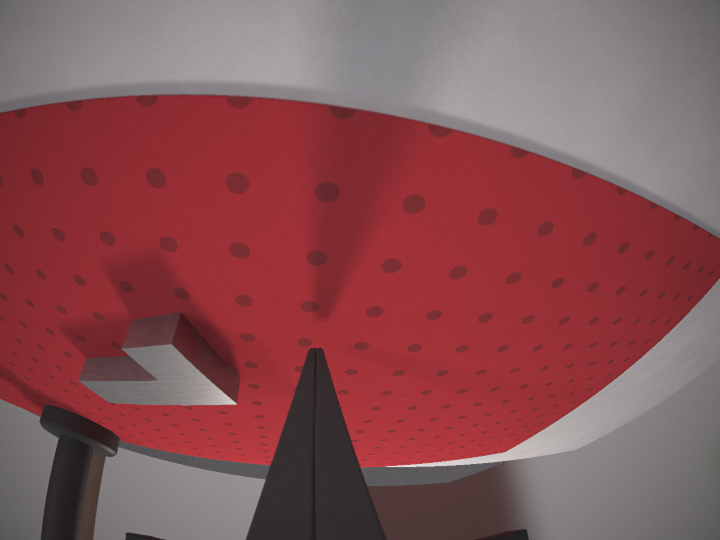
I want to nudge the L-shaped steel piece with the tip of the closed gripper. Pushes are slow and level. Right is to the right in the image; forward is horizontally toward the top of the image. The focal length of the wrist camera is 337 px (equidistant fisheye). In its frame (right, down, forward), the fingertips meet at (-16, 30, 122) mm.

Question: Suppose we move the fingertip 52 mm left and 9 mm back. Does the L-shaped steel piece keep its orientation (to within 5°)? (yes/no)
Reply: yes
